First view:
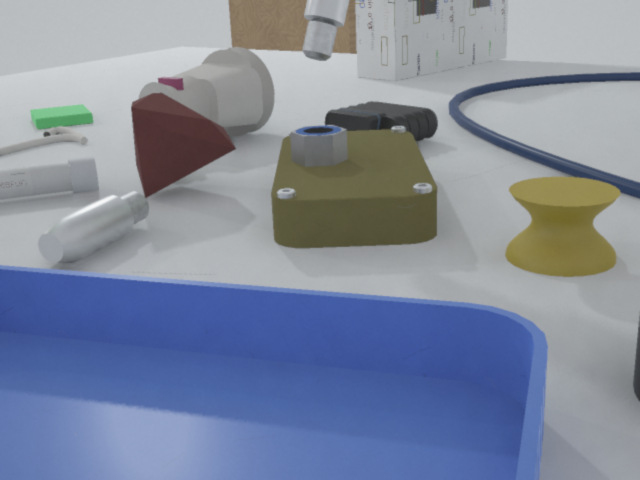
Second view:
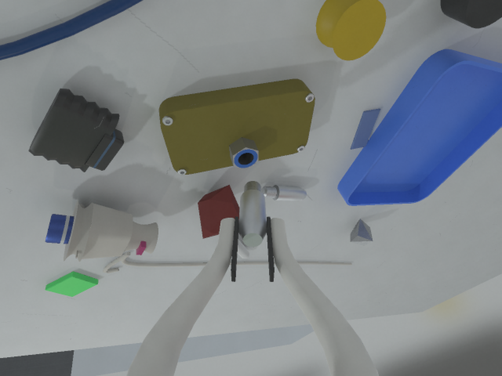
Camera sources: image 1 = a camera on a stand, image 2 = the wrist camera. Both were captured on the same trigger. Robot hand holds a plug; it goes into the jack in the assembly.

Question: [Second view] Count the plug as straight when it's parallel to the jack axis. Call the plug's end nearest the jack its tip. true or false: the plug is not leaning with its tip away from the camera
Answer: false
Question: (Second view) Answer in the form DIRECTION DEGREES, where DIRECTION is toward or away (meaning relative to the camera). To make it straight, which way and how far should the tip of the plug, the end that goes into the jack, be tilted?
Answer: toward 18.3
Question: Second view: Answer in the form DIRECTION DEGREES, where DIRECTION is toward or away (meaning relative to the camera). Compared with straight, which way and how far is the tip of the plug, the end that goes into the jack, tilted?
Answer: away 18.3
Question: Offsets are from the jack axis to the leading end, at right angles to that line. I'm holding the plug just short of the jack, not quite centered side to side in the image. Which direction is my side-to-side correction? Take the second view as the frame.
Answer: Rightward.
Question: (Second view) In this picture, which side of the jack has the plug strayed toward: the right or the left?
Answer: It has strayed toward the left.
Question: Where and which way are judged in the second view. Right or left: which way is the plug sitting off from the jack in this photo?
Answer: left
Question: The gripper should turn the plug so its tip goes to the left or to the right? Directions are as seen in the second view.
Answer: So the tip goes to the left.
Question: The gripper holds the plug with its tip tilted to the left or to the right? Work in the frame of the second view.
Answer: The tip is tilted to the right.
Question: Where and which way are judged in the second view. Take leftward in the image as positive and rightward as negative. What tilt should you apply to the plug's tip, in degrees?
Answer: 11.2°
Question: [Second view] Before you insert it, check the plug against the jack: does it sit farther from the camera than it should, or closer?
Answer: Closer
